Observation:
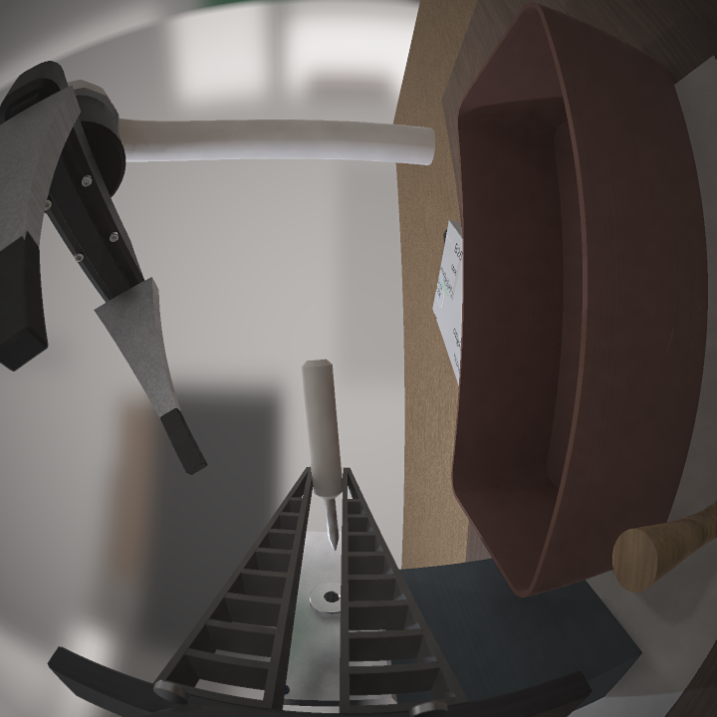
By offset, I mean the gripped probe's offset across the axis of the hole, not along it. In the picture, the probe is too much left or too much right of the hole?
Too much right

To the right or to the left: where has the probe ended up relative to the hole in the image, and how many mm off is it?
To the right, 1.7 mm

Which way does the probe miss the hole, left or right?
right

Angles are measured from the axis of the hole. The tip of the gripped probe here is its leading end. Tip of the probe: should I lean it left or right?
Left.

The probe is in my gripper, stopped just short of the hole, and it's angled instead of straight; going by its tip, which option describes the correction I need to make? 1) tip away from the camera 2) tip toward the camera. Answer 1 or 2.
1

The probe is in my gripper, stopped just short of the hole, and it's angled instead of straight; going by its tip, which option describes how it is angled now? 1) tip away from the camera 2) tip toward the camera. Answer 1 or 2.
2

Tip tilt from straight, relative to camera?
8° toward the camera.
